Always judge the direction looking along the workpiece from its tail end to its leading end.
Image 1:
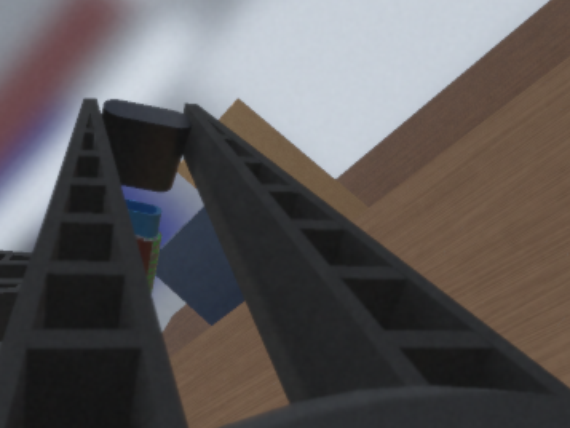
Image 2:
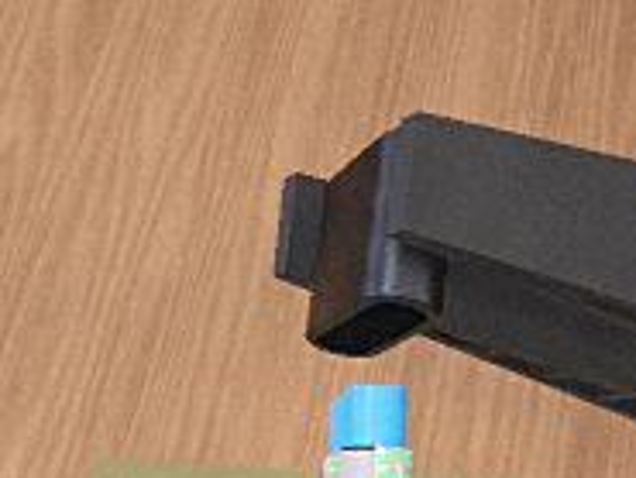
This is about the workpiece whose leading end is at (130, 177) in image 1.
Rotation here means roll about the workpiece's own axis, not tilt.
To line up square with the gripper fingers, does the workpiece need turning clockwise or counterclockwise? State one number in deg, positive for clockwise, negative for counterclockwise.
-5
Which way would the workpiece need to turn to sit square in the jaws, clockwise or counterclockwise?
Counterclockwise
